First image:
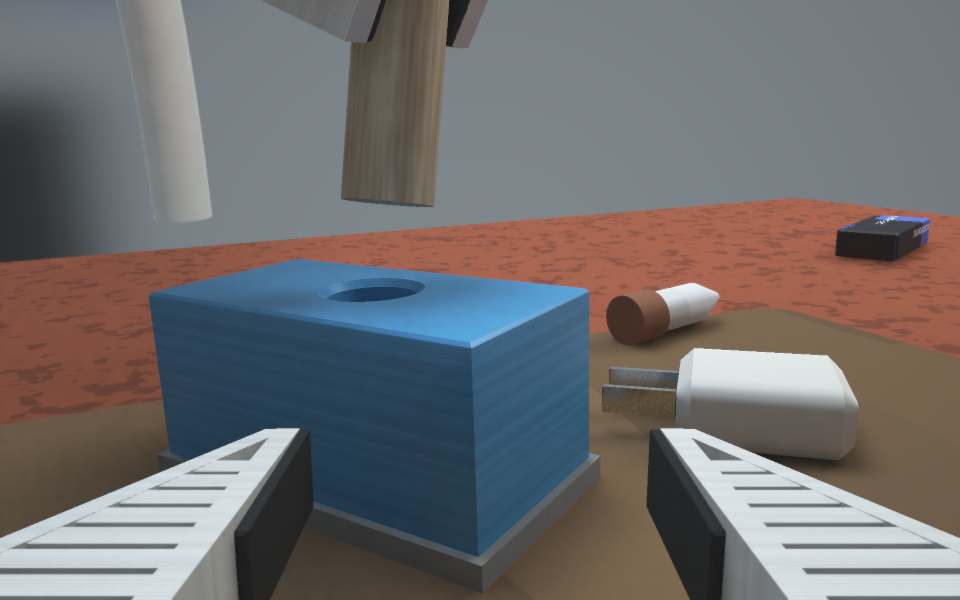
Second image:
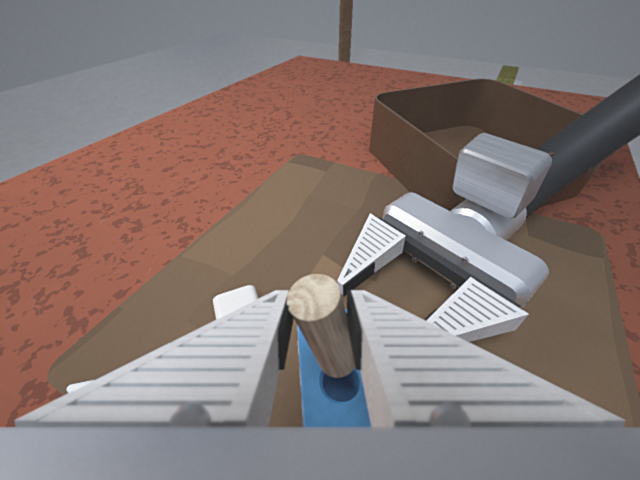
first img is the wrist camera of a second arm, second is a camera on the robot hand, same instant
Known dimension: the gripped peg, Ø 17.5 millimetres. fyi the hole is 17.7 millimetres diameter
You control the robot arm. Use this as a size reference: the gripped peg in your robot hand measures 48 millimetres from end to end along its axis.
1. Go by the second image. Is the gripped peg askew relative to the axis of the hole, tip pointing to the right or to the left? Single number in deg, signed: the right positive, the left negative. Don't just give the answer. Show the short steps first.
Tip at (337, 356)
30 mm back along its center line: (324, 323)
If it were straight, that would be at (340, 321)
The difference has a component of 15.6 px to the left
At about 2.75 px/mm, that's 15.6 / 2.75 = 5.7 mm
Its top leans asin(5.7 / 30) = 11° that way, so its tip points to the right
=> 11

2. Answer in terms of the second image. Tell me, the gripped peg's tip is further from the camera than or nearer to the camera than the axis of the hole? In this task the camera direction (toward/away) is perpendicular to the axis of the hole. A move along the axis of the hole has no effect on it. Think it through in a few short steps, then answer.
The second image: tip at (337, 356), hole at (341, 380)
The first image: tip at (387, 202), hole at (371, 289)
Let g be the gap along the axis, d the offset away from the second image's camera, and s the offset to the right in the second image
s ≈ -2.4 mm
In the second image it looks 9.1 mm out along the axis: 0.34 g + 0.94 d + 0.02 s = 9.1
In the first image it looks 16.1 mm out along the axis: 0.98 g - 0.18 d - 0.12 s = 16.1
Solving: g = 16.8 mm, d = 3.7 mm
=> further

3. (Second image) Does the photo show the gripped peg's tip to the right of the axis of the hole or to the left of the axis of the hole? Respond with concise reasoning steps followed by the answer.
Tip at (337, 356), hole at (341, 380)
Gap along the axis ≈ 16.8 mm
Pushed straight in, it lands at (336, 371)
Its miss has a component of 5.2 px to the left
Scale that way ≈ 2.13 px/mm
Offset = 5.2 / 2.13 = 2.4 mm
=> left

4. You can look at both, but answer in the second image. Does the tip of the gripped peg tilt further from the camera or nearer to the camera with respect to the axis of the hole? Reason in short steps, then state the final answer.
Tip at (337, 356)
30 mm back along its center line: (324, 323)
If it were straight, that would be at (340, 321)
The difference has a component of 3.3 px nearer to the camera
At about 2.47 px/mm, that's 3.3 / 2.47 = 1.3 mm
Its top leans asin(1.3 / 30) = 2° that way, so its tip points further from the camera
=> further

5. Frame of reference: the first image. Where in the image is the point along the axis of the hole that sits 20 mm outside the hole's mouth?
(365, 186)

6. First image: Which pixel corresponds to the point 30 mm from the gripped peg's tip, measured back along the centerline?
(399, 40)

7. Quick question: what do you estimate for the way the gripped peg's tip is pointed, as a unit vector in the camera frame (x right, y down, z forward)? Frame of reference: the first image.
[-0.08, 0.99, 0.07]

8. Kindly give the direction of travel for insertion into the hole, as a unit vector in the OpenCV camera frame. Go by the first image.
[0.03, 0.97, 0.23]

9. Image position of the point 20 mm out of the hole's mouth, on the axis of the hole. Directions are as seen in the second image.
(343, 362)

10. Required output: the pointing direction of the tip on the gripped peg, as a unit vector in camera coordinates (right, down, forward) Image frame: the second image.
[0.21, 0.68, 0.70]

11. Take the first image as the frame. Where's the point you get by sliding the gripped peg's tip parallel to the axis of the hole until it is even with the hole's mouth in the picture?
(392, 289)

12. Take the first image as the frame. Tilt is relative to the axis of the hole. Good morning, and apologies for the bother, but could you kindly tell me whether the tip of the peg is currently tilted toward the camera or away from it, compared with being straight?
Toward

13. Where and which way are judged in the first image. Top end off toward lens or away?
away
